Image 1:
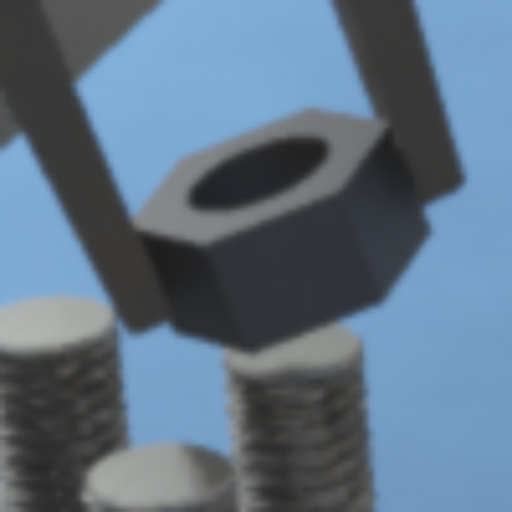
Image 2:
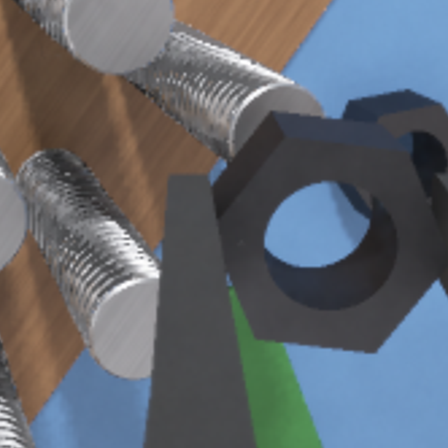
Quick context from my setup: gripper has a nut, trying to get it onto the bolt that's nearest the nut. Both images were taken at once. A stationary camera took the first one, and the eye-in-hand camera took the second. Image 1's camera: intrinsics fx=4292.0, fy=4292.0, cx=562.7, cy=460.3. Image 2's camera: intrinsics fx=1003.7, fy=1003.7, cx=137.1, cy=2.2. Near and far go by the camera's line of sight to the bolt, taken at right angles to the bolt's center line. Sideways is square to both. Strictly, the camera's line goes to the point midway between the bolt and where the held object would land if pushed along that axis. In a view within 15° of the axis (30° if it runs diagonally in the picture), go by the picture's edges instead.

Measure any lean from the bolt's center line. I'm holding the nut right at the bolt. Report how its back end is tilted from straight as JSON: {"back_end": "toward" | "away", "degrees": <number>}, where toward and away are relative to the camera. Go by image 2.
{"back_end": "toward", "degrees": 14}
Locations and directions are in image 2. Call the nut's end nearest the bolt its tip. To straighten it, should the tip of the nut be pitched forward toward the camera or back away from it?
The tip should be pitched forward toward the camera.
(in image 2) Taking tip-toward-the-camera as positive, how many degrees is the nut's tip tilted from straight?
-14 degrees
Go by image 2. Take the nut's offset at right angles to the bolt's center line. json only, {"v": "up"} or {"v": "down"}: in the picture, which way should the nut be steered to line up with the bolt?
{"v": "up"}
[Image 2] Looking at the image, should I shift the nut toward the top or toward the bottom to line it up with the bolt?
Shift it toward the top of the image.
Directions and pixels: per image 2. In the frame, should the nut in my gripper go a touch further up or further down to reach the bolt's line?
up
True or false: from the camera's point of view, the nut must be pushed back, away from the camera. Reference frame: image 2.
False
